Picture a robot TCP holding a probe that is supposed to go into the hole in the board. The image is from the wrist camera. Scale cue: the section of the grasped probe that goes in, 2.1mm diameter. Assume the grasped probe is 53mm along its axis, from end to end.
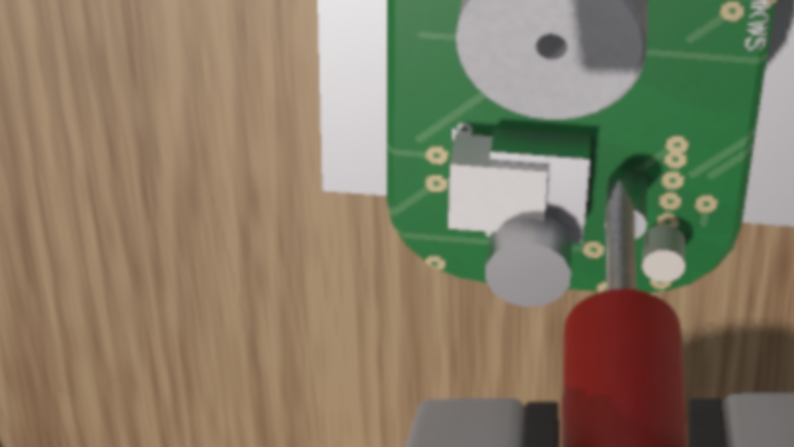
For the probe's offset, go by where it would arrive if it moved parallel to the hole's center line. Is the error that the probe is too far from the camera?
Yes
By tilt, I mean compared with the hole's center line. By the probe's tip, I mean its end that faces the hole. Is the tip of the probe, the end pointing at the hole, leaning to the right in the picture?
No
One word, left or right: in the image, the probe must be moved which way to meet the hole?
left
